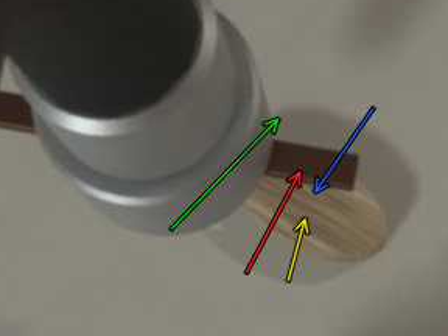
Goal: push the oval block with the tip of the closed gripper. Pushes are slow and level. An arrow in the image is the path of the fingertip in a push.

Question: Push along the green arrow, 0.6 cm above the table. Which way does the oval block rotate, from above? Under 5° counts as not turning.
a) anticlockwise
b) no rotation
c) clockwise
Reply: c
